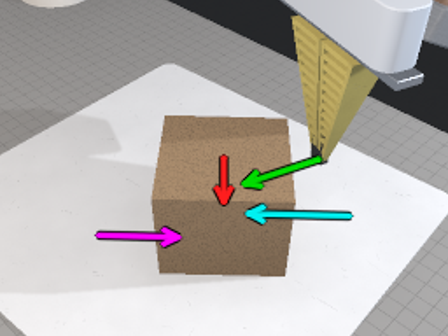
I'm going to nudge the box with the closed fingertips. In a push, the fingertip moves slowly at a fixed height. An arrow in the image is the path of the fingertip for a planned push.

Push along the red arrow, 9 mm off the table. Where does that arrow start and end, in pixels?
From [223, 157] to [223, 202]

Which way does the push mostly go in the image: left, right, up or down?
down

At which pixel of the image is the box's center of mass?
[224, 194]

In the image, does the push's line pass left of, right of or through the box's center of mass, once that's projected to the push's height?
Through it

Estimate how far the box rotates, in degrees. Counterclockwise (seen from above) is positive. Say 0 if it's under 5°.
0
